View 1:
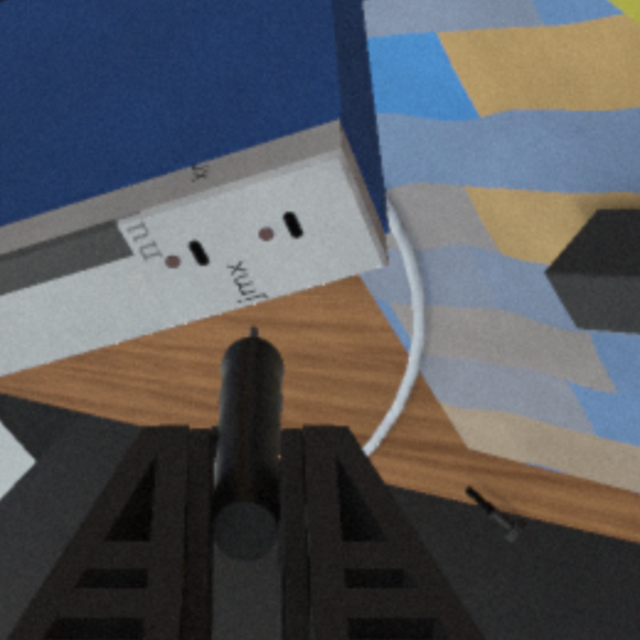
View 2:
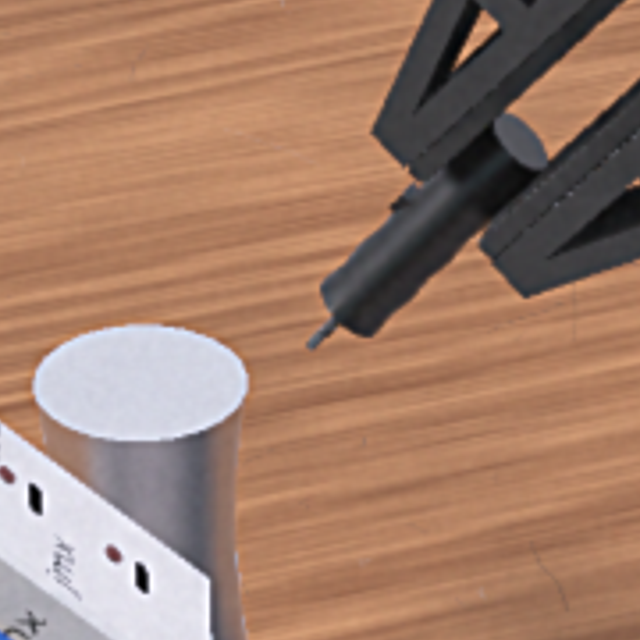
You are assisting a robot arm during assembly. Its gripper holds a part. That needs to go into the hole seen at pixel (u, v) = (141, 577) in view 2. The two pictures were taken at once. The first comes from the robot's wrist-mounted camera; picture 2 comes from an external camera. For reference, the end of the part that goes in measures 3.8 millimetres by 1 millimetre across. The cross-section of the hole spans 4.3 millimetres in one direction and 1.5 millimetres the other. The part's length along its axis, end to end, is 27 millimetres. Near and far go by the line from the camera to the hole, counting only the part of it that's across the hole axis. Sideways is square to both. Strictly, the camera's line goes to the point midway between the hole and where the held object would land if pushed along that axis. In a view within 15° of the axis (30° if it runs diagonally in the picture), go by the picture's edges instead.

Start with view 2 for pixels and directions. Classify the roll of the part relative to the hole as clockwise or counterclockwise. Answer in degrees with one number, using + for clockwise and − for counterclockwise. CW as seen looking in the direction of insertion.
21.1

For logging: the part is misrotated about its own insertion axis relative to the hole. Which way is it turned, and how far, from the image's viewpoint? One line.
clockwise 21.1 degrees

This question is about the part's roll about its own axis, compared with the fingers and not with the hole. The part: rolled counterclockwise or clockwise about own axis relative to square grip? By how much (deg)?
0.0°

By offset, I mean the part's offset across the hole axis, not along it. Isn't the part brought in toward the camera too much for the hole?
No

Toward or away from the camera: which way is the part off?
Away from the camera

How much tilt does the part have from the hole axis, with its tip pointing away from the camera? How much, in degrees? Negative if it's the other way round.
0.3
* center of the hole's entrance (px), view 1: (293, 225)
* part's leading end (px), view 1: (253, 337)
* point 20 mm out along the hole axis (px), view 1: (297, 332)
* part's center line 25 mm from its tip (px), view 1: (245, 513)
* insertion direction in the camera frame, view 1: [0.00, -0.71, 0.71]
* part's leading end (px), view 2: (313, 342)
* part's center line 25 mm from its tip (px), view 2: (502, 158)
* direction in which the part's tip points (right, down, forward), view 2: [-0.67, 0.60, 0.44]
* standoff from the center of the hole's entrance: 26.4 mm
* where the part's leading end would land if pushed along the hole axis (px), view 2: (118, 518)
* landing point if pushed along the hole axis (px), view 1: (252, 192)
